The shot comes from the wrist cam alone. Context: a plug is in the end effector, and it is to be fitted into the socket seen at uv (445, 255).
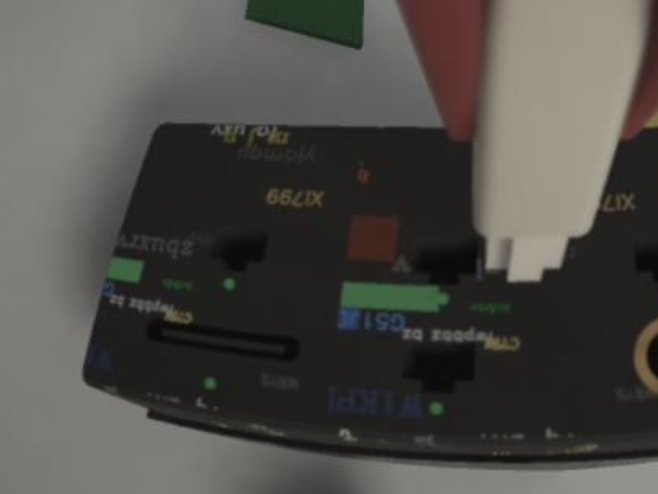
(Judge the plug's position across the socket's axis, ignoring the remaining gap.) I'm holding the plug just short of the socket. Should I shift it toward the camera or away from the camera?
I should shift it away from the camera.
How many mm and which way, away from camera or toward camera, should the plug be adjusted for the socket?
5.8 mm away from the camera.
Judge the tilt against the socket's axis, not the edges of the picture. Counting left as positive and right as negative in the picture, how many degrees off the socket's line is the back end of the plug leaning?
-3°
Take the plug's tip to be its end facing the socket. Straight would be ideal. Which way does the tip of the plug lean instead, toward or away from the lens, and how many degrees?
Toward the lens, 7°
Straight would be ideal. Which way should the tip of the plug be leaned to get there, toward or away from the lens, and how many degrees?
Away from the lens, 7°
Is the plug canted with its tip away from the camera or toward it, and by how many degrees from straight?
Tip toward the camera, 7°
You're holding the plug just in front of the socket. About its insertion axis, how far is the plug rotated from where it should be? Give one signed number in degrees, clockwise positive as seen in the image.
-2°
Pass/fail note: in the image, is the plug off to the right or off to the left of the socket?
Off to the right
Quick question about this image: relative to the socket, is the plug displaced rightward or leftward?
It's displaced rightward.
